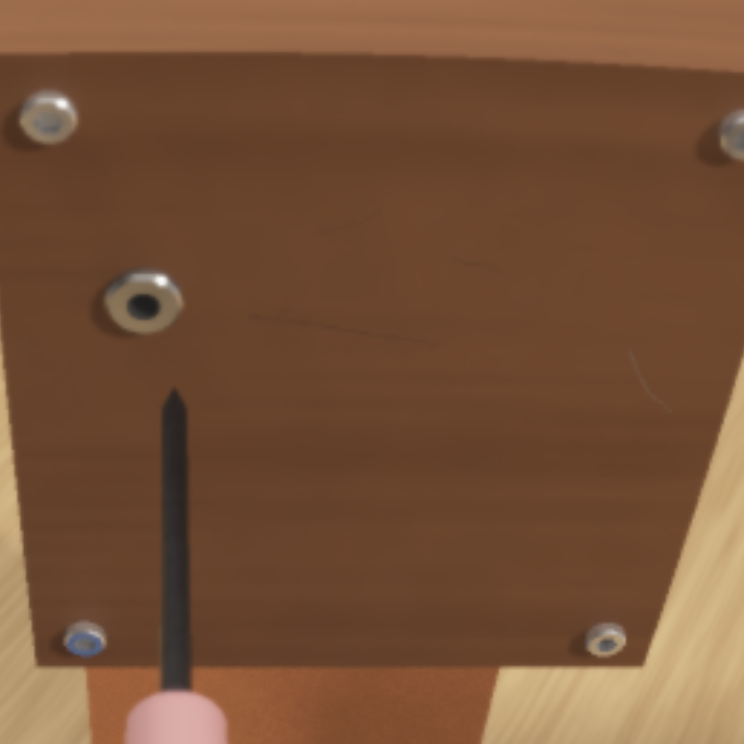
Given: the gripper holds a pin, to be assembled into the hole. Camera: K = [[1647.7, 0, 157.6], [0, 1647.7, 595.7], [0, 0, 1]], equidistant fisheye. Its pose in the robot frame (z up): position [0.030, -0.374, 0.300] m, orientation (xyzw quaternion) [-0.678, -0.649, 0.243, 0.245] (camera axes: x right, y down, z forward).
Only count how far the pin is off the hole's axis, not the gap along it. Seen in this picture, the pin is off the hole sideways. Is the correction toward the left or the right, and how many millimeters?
Toward the left, 2.6 mm
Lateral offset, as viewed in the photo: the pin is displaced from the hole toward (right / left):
Right
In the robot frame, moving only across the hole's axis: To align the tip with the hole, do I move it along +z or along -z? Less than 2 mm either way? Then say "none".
none
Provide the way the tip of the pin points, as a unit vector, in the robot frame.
[-0.99, 0.04, -0.14]
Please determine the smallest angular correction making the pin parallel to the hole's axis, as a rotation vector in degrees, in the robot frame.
[0, 8, -1]
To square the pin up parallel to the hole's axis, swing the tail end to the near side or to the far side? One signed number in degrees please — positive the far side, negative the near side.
8
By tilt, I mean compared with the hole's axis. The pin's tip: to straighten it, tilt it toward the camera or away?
Toward, by 8°.
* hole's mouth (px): [143, 307]
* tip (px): [174, 389]
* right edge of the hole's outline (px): [160, 307]
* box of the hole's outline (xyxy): [126, 293, 160, 320]
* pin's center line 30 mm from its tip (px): [175, 650]
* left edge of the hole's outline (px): [126, 306]
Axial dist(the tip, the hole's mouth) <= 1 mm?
no
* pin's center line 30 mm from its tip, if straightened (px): [170, 693]
